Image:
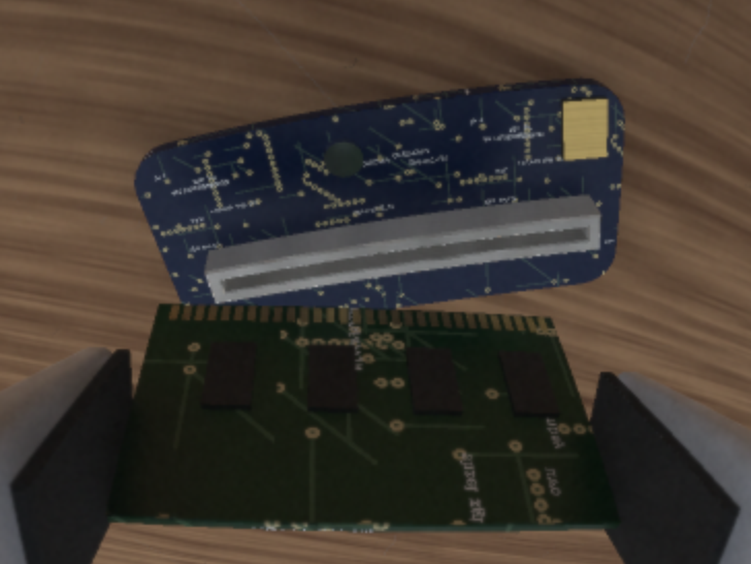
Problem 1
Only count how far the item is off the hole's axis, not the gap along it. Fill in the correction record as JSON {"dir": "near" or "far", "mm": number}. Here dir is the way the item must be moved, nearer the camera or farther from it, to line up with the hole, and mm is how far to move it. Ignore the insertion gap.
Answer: {"dir": "near", "mm": 1.1}
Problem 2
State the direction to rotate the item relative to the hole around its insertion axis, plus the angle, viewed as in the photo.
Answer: counterclockwise, 13°
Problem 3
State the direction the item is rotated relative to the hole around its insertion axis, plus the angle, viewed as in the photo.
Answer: clockwise, 13°
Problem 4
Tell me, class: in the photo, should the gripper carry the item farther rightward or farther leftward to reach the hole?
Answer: It should carry it farther rightward.
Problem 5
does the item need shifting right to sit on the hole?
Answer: yes
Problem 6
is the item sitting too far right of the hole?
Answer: no
